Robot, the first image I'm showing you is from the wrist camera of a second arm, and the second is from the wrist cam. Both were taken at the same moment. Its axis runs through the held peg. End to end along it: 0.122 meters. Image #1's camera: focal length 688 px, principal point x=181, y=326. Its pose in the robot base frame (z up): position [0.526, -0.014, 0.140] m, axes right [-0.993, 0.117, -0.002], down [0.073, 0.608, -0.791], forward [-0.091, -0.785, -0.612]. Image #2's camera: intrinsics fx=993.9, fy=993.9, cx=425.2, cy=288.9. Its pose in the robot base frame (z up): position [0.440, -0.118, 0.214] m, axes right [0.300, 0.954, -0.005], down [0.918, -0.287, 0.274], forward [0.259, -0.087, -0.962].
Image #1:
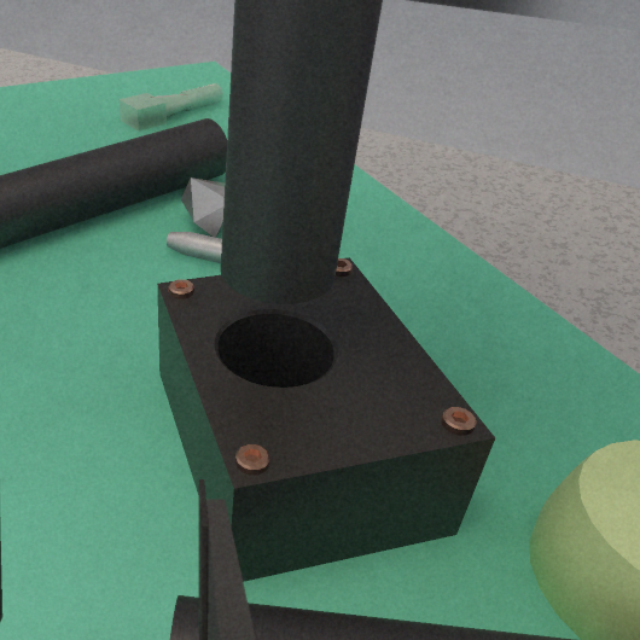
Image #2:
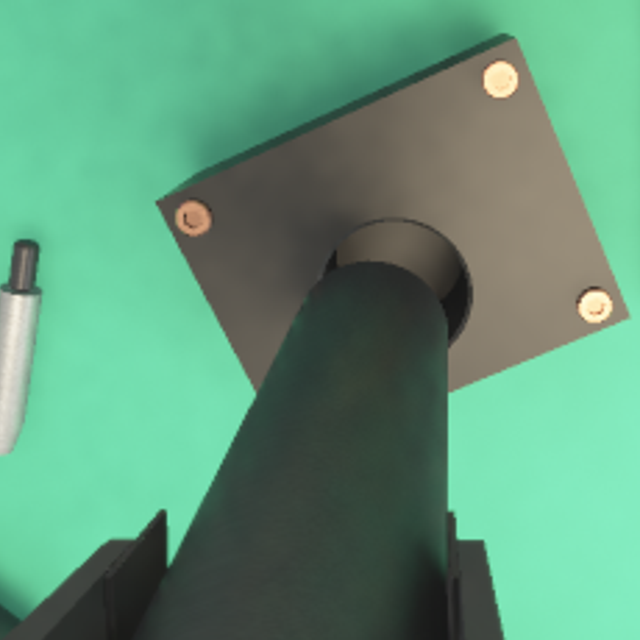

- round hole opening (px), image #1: x=275, y=345
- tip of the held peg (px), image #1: x=277, y=271
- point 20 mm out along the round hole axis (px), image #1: x=283, y=276
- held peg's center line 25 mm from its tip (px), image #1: x=288, y=169
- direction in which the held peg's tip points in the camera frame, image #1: [-0.01, 0.80, 0.60]
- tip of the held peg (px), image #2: x=372, y=334
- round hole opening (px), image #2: x=394, y=294
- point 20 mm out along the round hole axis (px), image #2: x=390, y=327
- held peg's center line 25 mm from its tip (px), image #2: x=359, y=387
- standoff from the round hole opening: 19 mm
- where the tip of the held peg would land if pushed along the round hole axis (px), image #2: x=378, y=302
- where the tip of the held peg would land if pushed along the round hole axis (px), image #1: x=270, y=336
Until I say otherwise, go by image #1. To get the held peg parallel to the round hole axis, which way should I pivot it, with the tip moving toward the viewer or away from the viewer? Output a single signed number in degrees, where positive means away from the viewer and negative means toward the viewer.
0.9
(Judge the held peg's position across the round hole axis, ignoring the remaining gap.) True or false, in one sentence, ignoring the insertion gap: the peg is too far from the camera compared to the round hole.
True, it is too far from the camera.
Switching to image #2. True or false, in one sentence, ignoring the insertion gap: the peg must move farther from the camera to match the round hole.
False, it must not move farther from the camera.
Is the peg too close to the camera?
No.
